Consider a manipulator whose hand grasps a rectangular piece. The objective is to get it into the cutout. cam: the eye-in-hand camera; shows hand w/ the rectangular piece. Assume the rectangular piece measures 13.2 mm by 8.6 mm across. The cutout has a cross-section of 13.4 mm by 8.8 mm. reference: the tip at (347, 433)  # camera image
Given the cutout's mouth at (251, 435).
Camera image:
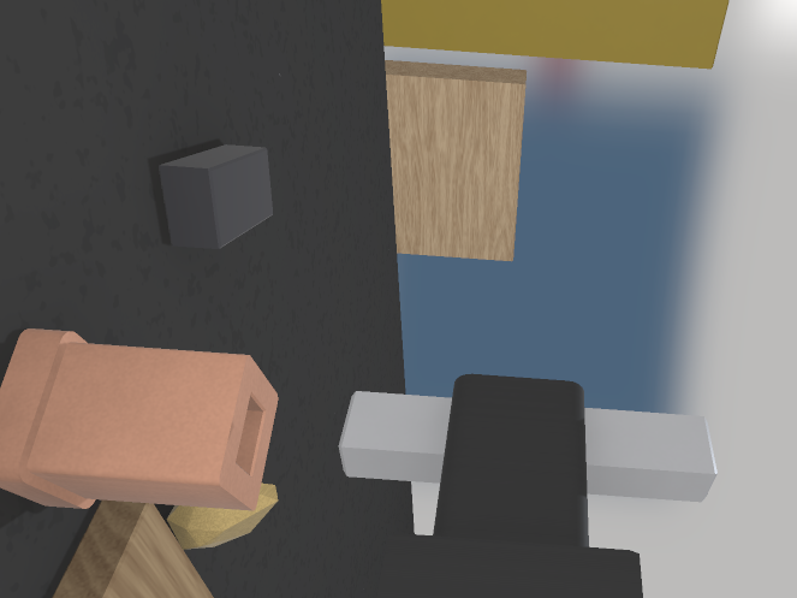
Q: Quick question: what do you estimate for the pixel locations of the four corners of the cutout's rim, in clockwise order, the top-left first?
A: (251, 394), (265, 411), (251, 475), (236, 461)
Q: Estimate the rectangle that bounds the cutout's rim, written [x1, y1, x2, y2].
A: [236, 394, 265, 475]
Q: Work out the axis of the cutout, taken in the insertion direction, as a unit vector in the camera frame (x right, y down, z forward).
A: [-1.00, -0.07, 0.00]
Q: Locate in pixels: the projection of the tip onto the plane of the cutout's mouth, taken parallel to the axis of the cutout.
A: (237, 425)
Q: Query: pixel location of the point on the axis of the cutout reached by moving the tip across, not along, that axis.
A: (355, 442)
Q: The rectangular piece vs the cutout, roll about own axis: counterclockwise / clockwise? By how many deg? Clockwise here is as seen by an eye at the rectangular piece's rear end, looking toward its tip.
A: 20° clockwise
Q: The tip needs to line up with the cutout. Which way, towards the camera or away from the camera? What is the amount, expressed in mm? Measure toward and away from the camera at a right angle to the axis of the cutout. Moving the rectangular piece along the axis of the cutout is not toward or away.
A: 7.5 mm away
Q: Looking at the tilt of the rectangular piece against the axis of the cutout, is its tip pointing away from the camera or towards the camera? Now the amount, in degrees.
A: 1° towards
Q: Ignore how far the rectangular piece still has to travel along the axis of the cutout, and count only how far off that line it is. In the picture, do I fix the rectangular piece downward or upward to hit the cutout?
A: Fix it downward in the picture.
